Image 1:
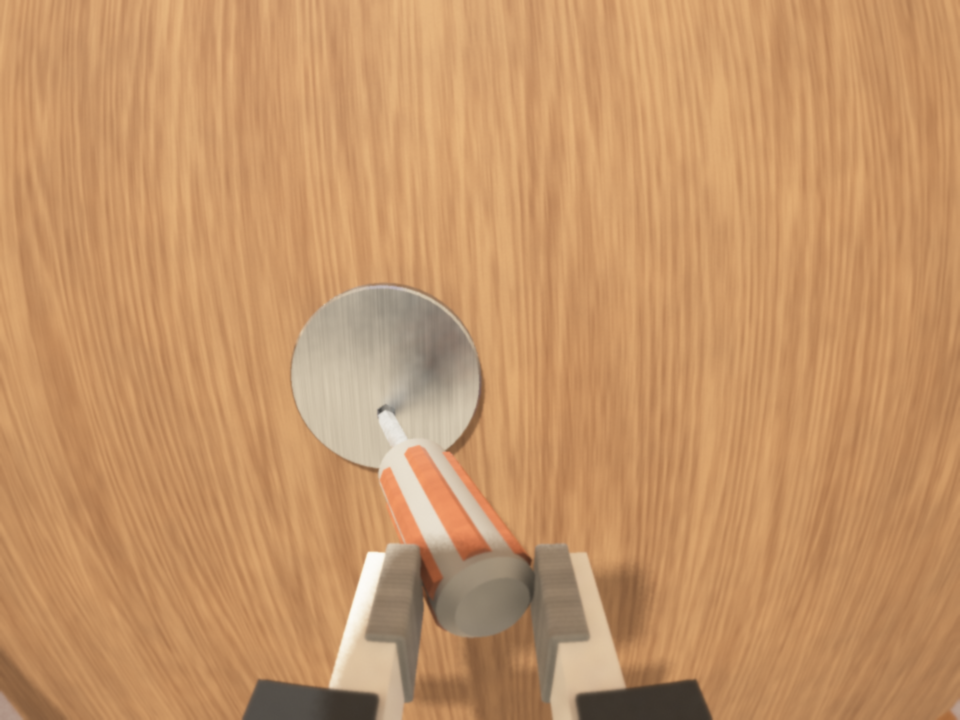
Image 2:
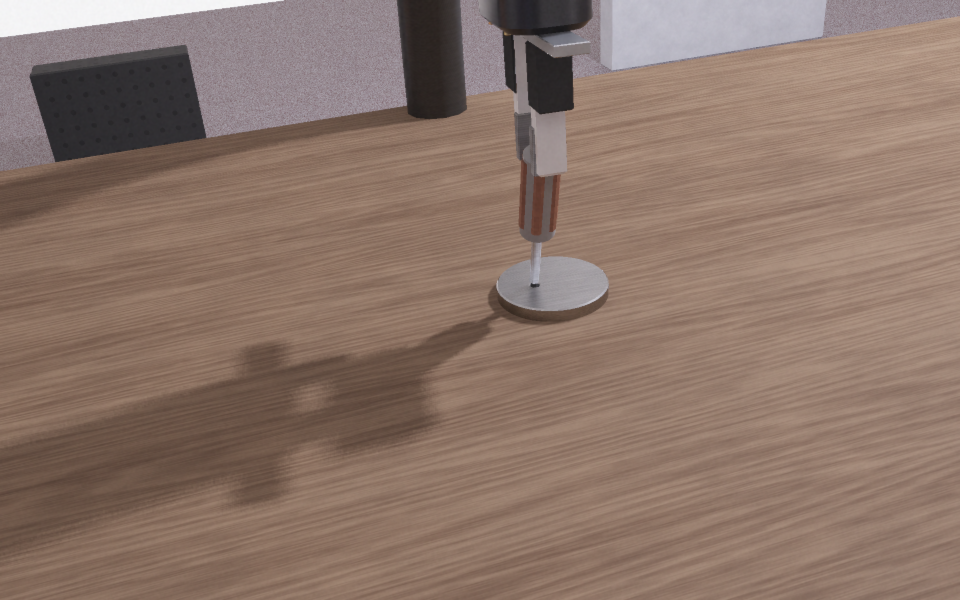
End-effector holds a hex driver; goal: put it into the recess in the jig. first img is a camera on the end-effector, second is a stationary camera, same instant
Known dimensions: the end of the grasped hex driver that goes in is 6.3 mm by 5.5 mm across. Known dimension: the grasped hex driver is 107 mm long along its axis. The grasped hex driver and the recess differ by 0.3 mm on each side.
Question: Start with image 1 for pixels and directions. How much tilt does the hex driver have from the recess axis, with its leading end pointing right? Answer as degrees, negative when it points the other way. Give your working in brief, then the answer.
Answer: Leading end at (385,417)
50 mm back along its center line: (419,480)
If it were straight, that would be at (367,483)
The difference has a component of 49.6 px right
At about 3.46 px/mm, that's 49.6 / 3.46 = 14.3 mm
Its back end leans asin(14.3 / 50) = 17° that way, so its leading end points left
Answer: -17
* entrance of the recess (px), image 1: (386,413)
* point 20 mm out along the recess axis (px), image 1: (379,435)
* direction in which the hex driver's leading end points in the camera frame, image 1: [-0.35, -0.26, 0.90]
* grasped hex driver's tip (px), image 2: (534,281)
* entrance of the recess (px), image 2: (534,284)
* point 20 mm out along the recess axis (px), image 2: (533,257)
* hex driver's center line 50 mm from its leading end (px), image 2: (537,223)
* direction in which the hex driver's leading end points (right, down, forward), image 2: [0.00, 0.69, 0.73]
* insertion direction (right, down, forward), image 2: [0.06, 0.87, 0.49]
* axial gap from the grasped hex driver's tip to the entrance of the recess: 2.9 mm
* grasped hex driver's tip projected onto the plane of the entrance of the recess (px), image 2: (534,285)
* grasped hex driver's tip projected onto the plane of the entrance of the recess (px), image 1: (386,414)

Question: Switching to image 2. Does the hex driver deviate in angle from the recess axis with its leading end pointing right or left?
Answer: left

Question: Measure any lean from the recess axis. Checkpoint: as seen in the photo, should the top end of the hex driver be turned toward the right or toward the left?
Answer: left
